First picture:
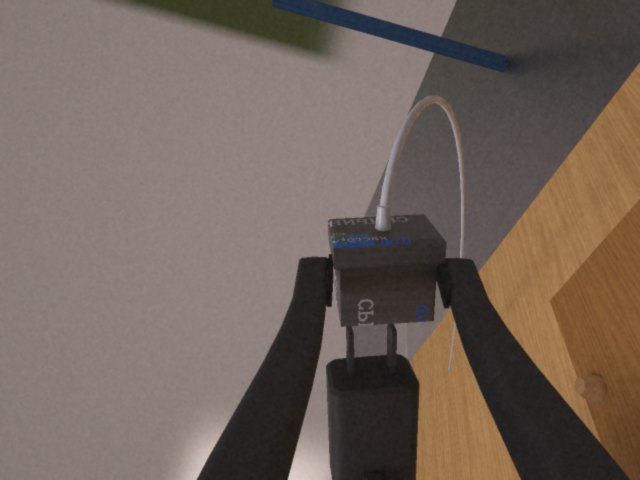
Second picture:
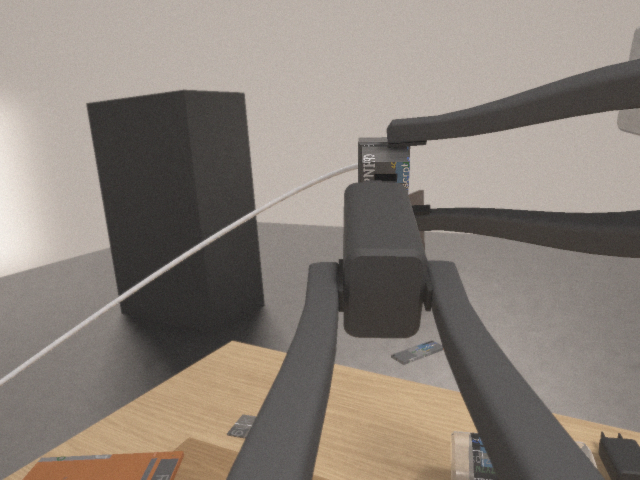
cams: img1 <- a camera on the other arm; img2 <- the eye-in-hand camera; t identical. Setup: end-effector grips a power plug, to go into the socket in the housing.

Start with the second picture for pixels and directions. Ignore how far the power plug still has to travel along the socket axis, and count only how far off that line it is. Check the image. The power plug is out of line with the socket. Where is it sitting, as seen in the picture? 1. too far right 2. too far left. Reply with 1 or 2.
2
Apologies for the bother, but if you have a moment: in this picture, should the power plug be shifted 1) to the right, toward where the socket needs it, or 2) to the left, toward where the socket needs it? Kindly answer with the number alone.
1
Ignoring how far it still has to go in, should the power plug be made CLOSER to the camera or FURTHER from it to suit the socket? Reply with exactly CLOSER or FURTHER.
FURTHER
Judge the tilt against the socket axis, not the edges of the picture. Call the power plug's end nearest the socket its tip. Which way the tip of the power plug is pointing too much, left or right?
It points too much to the left.
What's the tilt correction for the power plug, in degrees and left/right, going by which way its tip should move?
3° right
